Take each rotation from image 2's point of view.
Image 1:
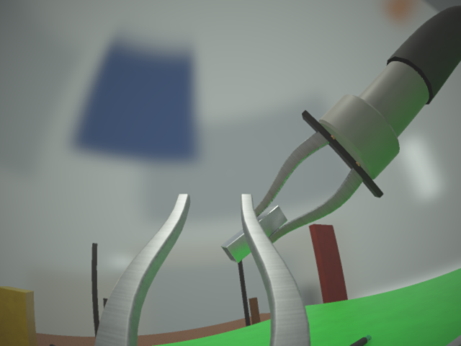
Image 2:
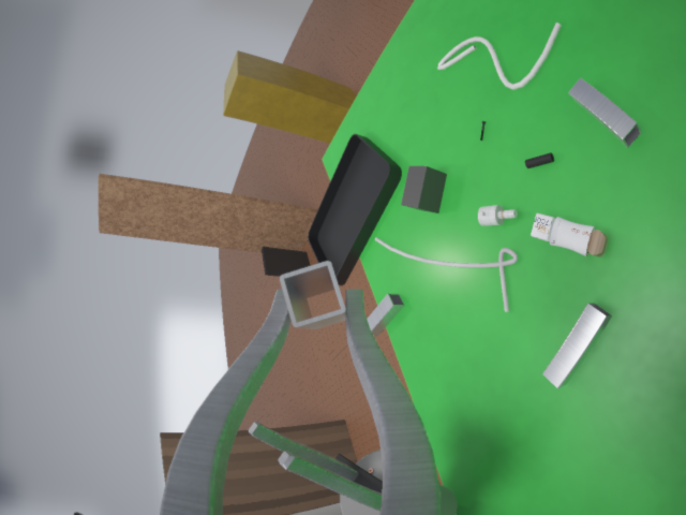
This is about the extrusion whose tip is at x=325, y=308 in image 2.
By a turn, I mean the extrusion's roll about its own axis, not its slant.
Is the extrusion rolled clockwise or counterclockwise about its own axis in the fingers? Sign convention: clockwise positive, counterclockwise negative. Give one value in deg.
-17
